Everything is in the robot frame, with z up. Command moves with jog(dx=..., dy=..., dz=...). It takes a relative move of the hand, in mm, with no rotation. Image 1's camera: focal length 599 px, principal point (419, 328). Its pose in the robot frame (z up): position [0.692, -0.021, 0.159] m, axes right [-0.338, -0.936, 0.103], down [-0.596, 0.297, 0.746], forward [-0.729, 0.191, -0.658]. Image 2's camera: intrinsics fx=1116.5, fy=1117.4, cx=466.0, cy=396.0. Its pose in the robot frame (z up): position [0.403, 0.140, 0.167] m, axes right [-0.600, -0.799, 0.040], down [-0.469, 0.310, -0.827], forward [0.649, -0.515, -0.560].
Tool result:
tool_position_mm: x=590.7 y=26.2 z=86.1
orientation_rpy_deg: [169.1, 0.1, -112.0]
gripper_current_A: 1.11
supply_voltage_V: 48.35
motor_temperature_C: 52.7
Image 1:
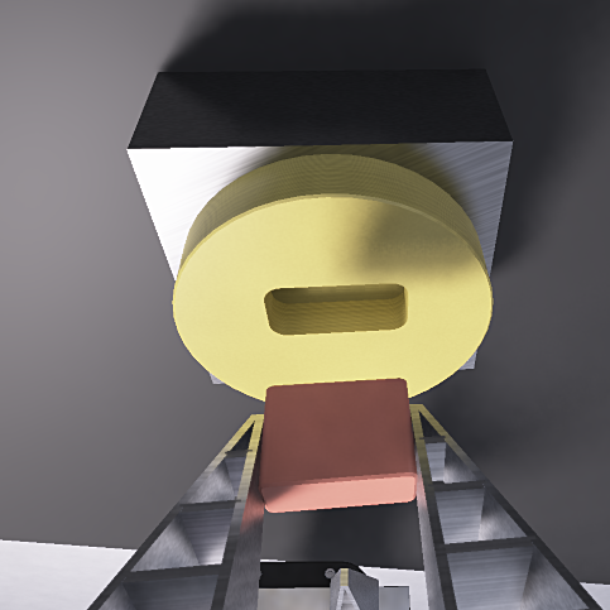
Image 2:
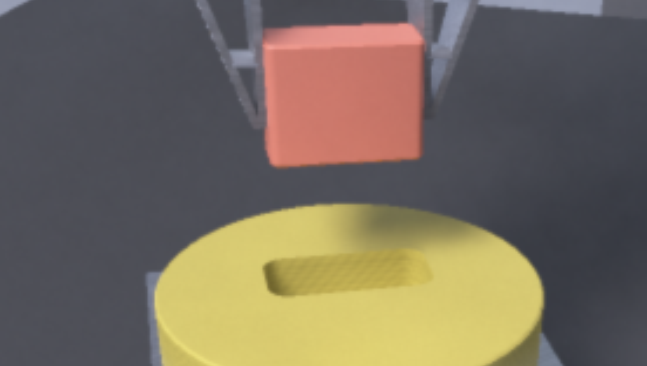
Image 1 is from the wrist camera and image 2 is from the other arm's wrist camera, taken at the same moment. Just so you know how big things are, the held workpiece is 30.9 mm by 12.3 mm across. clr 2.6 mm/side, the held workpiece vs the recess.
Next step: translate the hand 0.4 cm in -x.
jog(dx=-4.0, dy=0.0, dz=0.0)

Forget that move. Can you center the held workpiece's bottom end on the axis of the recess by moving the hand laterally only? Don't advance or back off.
jog(dx=-0.4, dy=-0.1, dz=0.0)
